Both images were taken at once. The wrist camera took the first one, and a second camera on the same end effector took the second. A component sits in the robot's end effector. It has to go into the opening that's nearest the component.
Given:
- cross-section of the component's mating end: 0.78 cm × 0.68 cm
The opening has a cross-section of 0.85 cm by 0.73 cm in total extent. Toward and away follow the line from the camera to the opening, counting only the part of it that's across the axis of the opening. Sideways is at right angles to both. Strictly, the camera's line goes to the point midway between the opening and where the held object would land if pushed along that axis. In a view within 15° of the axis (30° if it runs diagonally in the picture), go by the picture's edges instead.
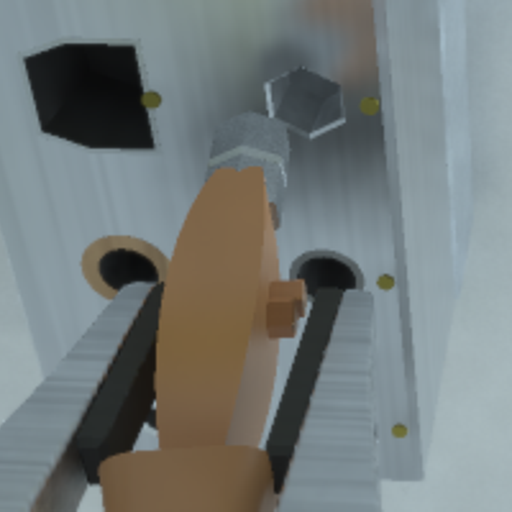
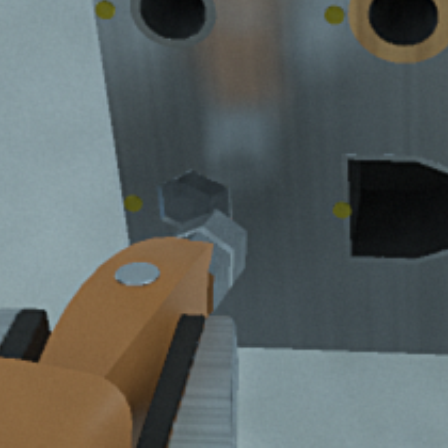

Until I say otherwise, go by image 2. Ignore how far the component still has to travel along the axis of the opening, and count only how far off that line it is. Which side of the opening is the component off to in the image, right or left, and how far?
Right, 3.5 mm
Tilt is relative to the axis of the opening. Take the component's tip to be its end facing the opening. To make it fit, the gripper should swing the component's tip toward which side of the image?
Left
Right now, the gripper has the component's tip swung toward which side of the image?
Right
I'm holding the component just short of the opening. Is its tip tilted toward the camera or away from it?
Away from the camera.
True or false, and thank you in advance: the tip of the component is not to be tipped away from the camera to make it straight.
True
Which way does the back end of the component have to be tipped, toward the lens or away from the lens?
Away from the lens
